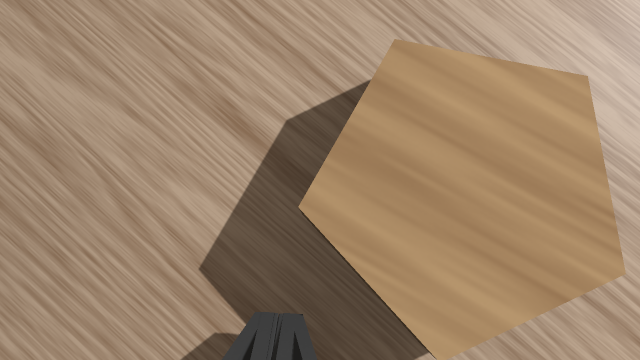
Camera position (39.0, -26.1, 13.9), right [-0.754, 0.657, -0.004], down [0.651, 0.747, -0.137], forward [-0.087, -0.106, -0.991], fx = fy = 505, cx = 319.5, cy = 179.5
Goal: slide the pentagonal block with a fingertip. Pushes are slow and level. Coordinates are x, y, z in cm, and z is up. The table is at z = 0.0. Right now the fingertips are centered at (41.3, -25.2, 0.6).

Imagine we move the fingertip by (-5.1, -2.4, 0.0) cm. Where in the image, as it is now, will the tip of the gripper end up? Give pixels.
(365, 141)

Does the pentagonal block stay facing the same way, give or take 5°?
No
